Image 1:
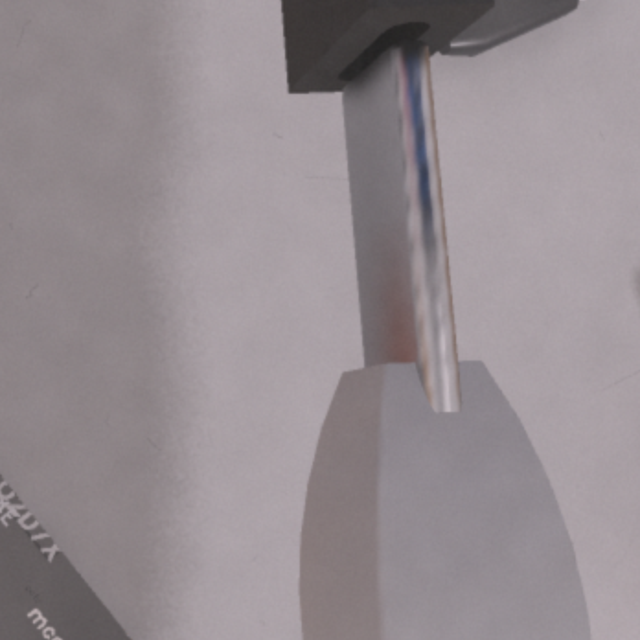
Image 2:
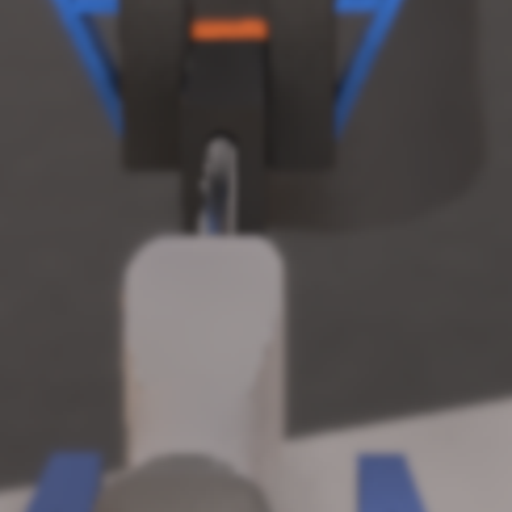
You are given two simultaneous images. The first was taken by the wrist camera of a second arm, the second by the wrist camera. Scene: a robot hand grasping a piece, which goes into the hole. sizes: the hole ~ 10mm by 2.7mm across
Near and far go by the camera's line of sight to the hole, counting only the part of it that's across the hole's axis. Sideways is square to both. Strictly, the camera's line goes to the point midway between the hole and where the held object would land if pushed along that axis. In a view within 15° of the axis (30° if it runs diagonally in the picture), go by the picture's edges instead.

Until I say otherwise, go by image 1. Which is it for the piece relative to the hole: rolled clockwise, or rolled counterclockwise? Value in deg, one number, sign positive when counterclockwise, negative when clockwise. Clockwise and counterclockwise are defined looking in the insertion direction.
0.0
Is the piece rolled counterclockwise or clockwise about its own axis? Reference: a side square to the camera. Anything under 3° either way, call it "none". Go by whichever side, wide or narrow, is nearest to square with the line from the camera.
clockwise
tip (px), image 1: (382, 67)
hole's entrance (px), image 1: (380, 53)
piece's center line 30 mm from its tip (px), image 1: (424, 542)
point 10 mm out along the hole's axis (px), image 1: (394, 205)
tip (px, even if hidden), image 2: (221, 188)
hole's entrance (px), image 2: (222, 184)
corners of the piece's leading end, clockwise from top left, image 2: (208, 140), (233, 140), (234, 235), (210, 235)
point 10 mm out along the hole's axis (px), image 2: (218, 227)
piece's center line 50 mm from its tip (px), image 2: (196, 455)
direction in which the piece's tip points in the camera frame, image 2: [0.00, -0.40, 0.92]
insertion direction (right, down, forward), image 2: [0.00, -0.40, 0.92]
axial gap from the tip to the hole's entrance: 1.0 mm
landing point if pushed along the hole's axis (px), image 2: (222, 184)
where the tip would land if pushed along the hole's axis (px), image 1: (380, 53)
